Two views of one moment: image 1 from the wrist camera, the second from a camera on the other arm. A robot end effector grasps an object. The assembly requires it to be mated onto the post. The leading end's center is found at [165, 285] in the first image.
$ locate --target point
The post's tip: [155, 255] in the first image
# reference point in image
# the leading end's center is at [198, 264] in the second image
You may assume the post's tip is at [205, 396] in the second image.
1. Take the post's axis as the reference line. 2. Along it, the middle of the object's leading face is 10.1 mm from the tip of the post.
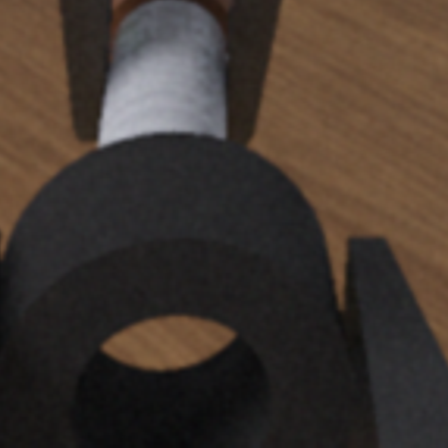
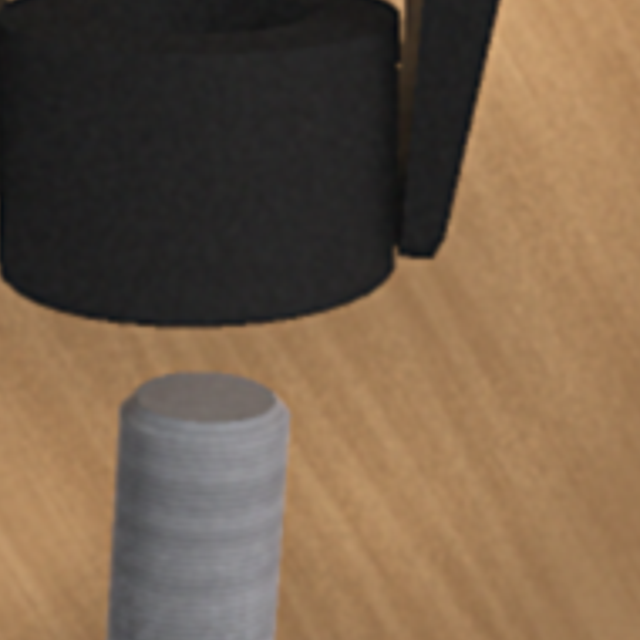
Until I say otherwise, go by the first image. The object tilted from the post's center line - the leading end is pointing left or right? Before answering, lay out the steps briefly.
Leading end at [165, 285]
10 mm back along its center line: [169, 356]
If it were straight, that would be at [161, 355]
The difference has a component of 7.7 px right
At about 13.79 px/mm, that's 7.7 / 13.79 = 0.6 mm
Its tail end leans asin(0.6 / 10) = 3° that way, so its leading end points left
=> left
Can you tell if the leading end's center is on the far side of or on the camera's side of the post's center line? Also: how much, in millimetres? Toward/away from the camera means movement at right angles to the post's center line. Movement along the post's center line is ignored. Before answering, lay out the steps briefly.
The first image: leading end at [165, 285], post at [155, 255]
The second image: leading end at [198, 264], post at [205, 396]
Let g be the gap along the axis, d the offset away from the first image's camera, and s the offset to the right in the first image
s ≈ 1.0 mm
In the first image it looks 2.1 mm out along the axis: 0.47 g + 0.88 d = 2.1
In the second image it looks 8.4 mm out along the axis: 0.93 g + 0.36 d = 8.4
Solving: g = 10.2 mm, d = -3.1 mm
=> 3.1 mm to the camera's side
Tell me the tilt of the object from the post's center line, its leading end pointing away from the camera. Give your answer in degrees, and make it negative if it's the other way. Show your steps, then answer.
Leading end at [165, 285]
10 mm back along its center line: [169, 356]
If it were straight, that would be at [161, 355]
The difference has a component of 0.3 px away from the camera
At about 12.73 px/mm, that's 0.3 / 12.73 = 0.0 mm
Its tail end leans asin(0.0 / 10) = 0° that way
=> 0
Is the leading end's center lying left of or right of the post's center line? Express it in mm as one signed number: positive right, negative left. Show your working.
Leading end at [165, 285], post at [155, 255]
Gap along the axis ≈ 10.1 mm
Pushed straight on, it lands at [169, 221]
Its miss has a component of 12.2 px right
Scale that way ≈ 12.24 px/mm
Offset = 12.2 / 12.24 = 1.0 mm
=> 1.0
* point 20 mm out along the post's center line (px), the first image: [145, 393]
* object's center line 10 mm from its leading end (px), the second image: [199, 114]
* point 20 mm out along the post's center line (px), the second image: [224, 106]
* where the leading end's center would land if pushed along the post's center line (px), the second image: [189, 412]
